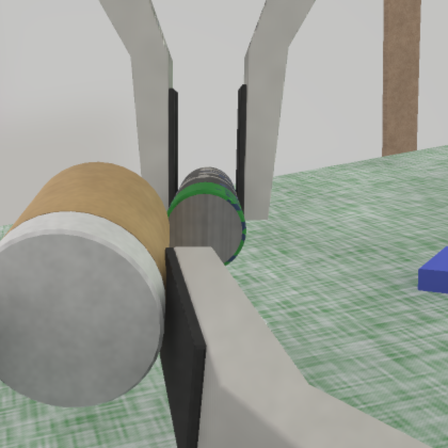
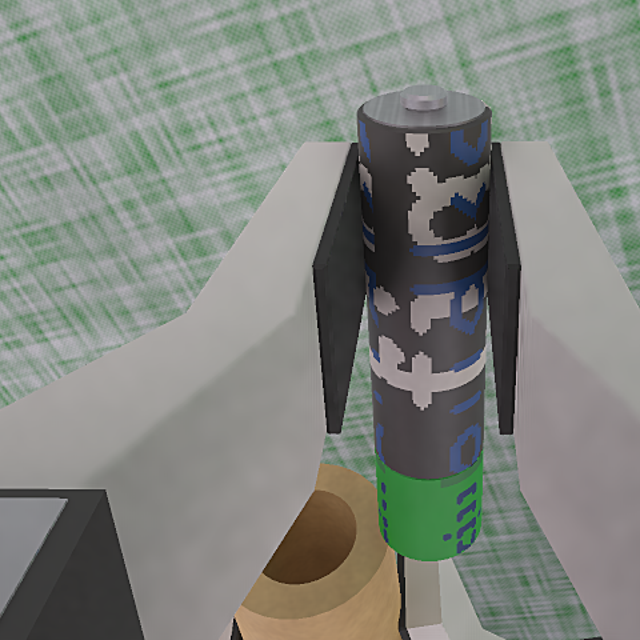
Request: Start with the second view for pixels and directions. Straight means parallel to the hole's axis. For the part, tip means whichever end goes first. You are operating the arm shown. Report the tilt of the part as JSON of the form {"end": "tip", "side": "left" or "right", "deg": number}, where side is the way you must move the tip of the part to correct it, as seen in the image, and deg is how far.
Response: {"end": "tip", "side": "right", "deg": 4}
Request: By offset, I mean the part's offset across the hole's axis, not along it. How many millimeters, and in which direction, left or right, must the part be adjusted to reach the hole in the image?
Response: 13 mm, left
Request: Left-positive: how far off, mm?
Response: -13 mm
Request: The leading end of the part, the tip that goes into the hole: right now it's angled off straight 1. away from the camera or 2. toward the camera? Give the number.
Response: 2
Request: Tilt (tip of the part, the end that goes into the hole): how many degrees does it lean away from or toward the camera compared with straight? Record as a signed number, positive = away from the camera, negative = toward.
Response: -8°
